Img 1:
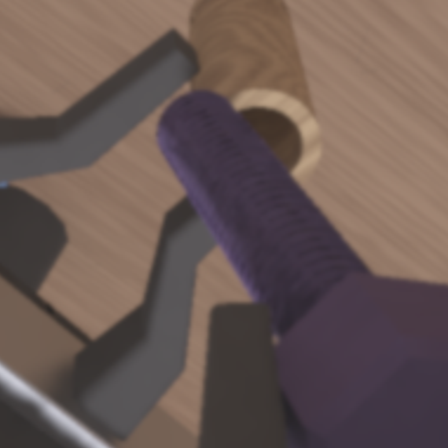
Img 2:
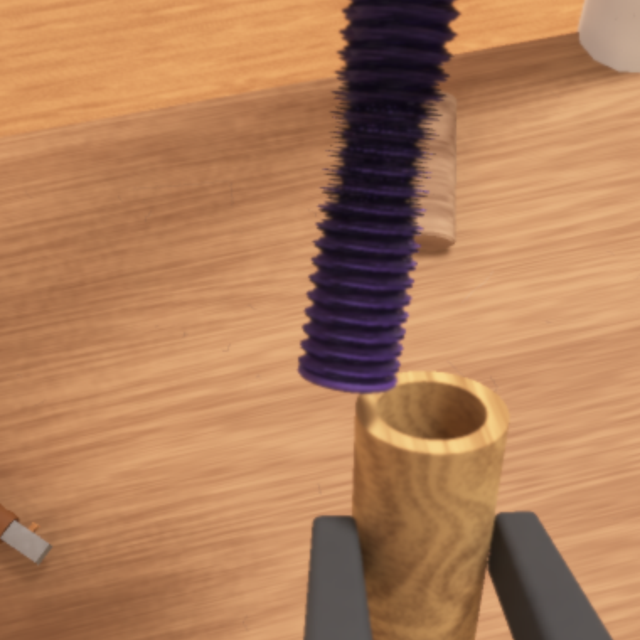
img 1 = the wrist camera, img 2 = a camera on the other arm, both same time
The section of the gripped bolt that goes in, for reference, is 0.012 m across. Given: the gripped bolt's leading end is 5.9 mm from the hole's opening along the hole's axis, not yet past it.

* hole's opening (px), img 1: (257, 147)
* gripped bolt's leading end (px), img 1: (196, 128)
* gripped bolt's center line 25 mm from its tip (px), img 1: (257, 213)
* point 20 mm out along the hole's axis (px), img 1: (267, 222)
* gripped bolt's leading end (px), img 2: (346, 378)
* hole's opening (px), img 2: (431, 409)
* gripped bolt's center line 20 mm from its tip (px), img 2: (372, 201)
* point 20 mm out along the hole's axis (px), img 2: (445, 253)
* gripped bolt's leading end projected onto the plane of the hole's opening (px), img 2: (345, 421)
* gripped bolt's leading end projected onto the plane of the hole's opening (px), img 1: (195, 108)
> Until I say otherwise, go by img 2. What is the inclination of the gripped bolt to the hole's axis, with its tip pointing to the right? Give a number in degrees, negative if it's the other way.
-6
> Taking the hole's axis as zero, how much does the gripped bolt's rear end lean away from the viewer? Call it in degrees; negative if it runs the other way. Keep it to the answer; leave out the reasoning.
15
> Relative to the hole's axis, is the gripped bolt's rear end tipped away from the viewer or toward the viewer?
away
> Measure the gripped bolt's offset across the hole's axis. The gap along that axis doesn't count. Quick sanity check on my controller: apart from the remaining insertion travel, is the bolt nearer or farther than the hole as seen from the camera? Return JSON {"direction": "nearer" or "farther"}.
{"direction": "nearer"}
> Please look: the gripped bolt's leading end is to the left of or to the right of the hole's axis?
left
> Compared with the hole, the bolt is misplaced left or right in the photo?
Left
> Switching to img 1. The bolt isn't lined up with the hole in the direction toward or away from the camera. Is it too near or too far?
Too near
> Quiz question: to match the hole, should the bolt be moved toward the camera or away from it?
Away from it
